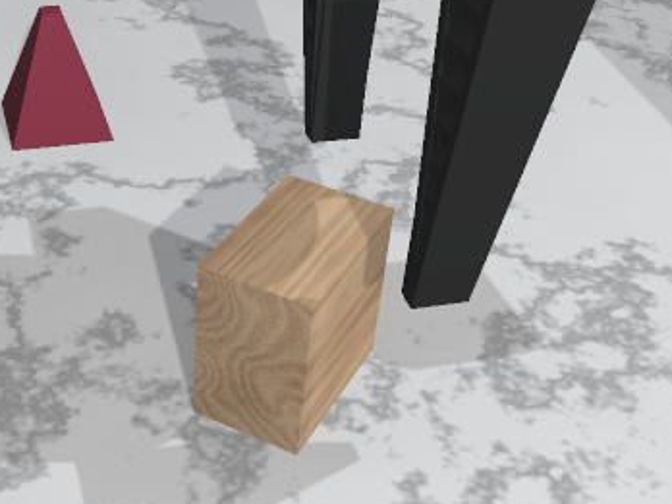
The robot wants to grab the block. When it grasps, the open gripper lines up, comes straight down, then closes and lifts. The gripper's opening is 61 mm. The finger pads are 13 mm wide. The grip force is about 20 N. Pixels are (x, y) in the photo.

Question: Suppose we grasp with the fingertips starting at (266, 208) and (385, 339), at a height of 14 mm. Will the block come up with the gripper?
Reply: No
